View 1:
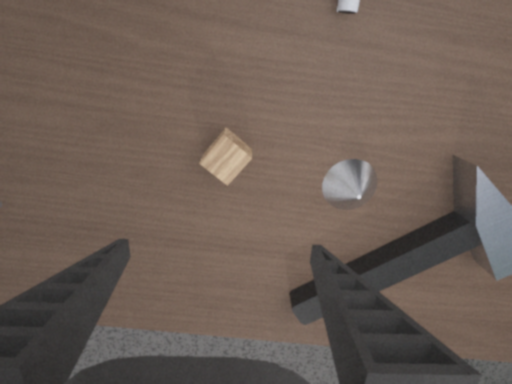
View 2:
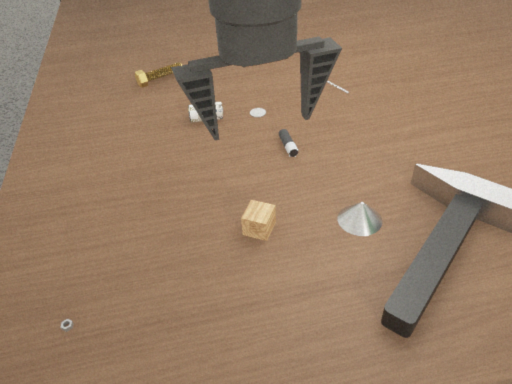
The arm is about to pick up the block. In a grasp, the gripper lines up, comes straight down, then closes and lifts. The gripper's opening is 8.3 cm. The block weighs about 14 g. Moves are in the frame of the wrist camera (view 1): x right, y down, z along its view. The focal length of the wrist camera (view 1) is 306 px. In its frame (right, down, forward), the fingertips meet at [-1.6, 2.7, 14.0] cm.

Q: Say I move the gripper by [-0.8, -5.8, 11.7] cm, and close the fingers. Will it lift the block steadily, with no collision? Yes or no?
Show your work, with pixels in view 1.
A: Open fingertips: [177, 153] and [276, 157]
Their height above the table: 1.1 cm
Way in: clear.
The fingers overlap it by 1.6 cm from their tips.
Width at the pads: 4.1 cm
Once gripped, the pads press on it head-on.
Weight: about 14 g
Center of mass: [226, 155], 0.0 cm horizontally from the middle of where it's gripped
The pads can hold that.
Answer: Yes

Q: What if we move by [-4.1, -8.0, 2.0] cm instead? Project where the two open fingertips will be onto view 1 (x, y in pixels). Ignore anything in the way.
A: [67, 87] and [226, 94]

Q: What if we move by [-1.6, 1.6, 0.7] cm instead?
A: [102, 278] and [275, 282]

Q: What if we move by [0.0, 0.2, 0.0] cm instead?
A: [129, 252] and [310, 257]

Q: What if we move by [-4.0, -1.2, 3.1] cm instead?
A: [80, 215] and [229, 220]

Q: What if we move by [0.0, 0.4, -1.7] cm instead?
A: [111, 267] and [318, 272]

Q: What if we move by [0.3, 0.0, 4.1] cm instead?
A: [163, 235] and [302, 239]

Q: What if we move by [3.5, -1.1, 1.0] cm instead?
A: [209, 221] and [377, 226]

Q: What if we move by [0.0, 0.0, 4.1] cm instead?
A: [158, 235] and [298, 239]
